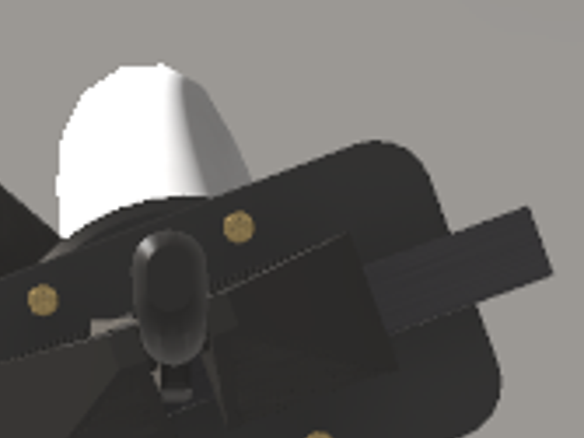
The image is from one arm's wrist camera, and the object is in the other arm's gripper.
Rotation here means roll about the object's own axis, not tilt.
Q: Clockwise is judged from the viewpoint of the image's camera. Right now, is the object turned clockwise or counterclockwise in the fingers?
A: clockwise
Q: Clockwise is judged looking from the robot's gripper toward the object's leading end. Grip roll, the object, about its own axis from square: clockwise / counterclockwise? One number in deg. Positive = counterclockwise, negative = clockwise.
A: 17
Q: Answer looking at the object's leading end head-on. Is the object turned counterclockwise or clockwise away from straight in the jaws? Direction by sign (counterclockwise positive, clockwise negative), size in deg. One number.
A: -17
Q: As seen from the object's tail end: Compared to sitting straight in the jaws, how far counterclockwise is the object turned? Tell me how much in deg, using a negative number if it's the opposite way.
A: 17
